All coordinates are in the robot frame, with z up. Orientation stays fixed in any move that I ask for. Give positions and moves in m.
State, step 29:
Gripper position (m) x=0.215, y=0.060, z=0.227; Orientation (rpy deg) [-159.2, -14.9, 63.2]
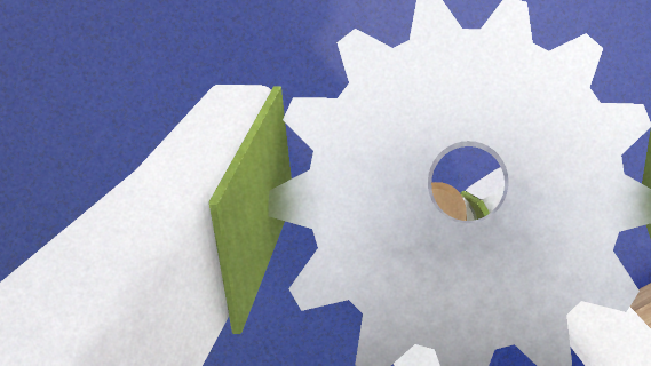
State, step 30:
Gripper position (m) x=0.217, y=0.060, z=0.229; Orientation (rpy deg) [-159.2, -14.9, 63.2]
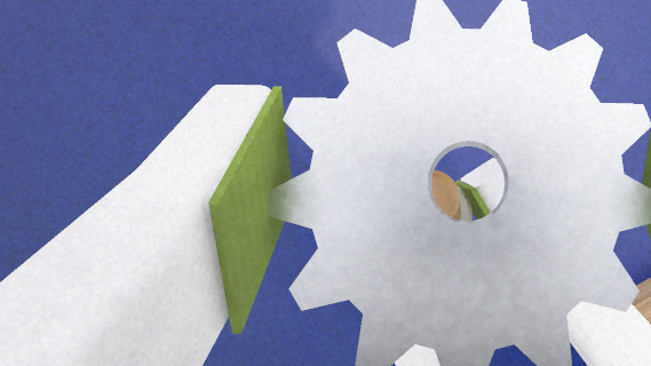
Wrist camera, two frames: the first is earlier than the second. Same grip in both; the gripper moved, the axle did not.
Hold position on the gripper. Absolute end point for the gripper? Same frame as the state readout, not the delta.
x=0.217, y=0.060, z=0.229
